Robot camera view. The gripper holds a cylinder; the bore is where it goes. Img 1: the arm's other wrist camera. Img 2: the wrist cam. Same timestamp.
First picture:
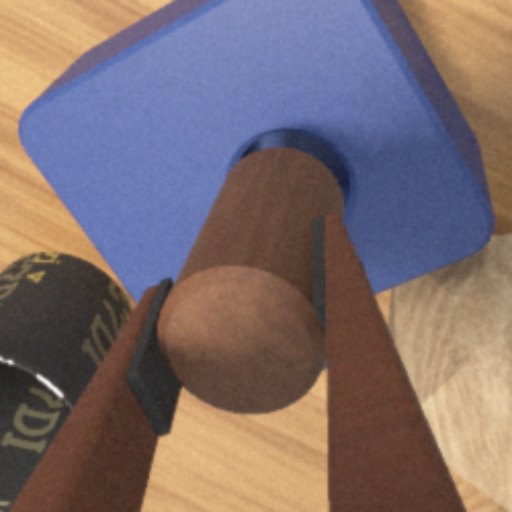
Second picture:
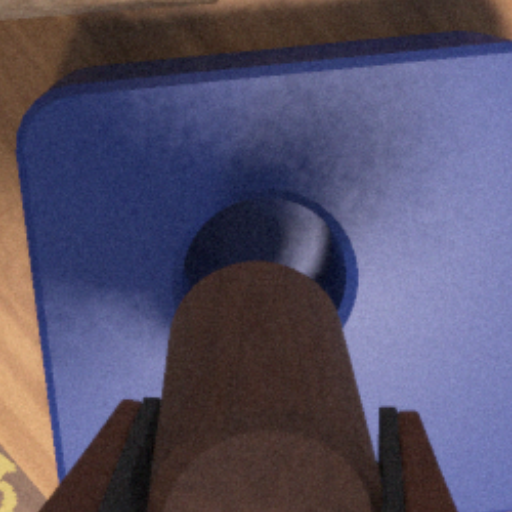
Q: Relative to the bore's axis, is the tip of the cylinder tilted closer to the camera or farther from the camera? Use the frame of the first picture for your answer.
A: farther
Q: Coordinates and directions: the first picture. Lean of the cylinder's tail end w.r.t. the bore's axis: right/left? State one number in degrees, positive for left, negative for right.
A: 1.1
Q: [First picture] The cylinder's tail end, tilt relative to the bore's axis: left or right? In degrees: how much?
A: 1.1° left
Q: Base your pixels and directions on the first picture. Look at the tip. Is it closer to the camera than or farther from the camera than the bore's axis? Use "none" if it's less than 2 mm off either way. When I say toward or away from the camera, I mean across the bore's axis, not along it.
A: closer
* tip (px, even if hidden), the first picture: (282, 202)
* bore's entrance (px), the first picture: (290, 188)
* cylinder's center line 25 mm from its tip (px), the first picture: (266, 254)
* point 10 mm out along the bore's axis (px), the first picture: (285, 208)
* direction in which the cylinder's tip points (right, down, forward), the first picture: [0.15, -0.27, 0.95]
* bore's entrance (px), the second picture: (265, 280)
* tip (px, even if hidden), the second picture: (256, 339)
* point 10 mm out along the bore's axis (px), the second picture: (269, 296)
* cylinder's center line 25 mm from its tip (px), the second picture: (260, 406)
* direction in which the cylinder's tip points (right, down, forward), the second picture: [-0.05, -0.23, 0.97]
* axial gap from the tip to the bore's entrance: 17.2 mm
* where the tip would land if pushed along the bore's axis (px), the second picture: (250, 309)
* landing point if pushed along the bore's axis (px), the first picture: (291, 167)
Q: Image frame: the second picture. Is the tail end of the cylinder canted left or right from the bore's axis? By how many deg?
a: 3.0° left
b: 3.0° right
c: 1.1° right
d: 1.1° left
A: a
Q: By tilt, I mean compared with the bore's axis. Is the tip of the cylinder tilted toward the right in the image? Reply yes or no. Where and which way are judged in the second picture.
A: yes
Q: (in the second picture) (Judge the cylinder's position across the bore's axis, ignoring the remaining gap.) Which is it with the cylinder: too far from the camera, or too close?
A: Too far from the camera, 4.7 mm.
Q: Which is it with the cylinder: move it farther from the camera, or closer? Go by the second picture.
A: Move it closer to the camera, 4.7 mm.
